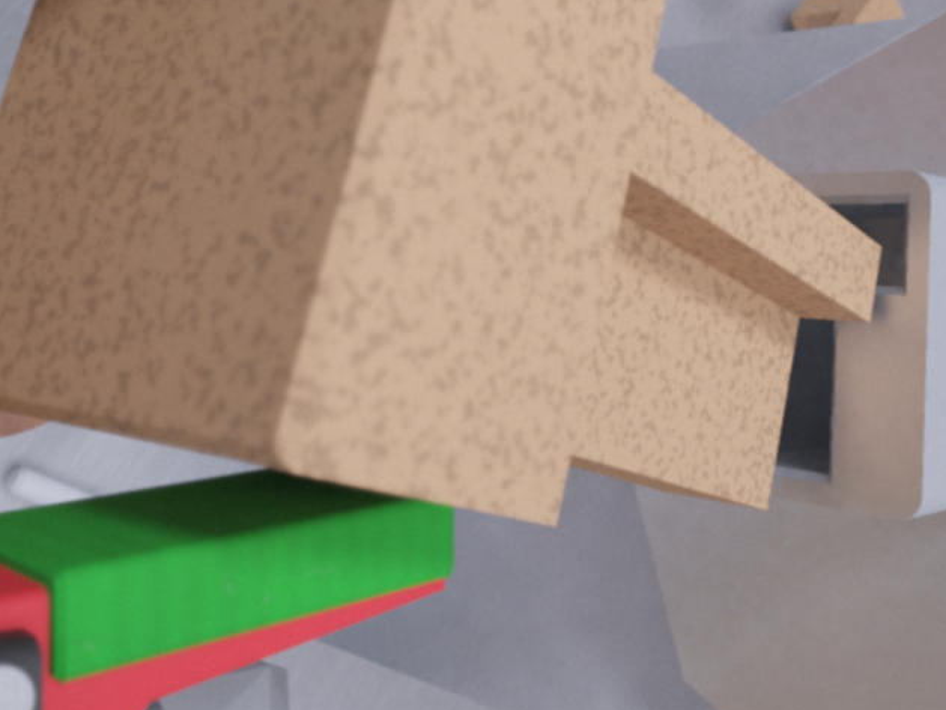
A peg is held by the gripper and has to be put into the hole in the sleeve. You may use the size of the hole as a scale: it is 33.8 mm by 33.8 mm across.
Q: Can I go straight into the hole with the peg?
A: Not yet. Tilt the peg's rear end 14° toward the bottom of the picture and 7° to the far side, pivoting on its tip. Move the peg 4.1 mm toward the top of the picture and 2.3 mm to the near side. Then slide it straight in.

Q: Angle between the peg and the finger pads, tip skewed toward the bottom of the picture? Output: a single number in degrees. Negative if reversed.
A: +18

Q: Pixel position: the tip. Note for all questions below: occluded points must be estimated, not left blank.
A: [739, 368]

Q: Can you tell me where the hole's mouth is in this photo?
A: [779, 335]

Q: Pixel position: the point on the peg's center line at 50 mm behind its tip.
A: [485, 251]

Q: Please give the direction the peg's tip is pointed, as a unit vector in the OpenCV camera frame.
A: [0.55, 0.31, 0.77]

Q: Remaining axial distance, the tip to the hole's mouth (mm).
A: 5.9 mm

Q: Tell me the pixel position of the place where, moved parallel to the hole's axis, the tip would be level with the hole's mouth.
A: [765, 367]

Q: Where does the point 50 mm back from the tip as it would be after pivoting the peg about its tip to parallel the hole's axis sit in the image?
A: [430, 383]

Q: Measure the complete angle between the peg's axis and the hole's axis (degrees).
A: 16°
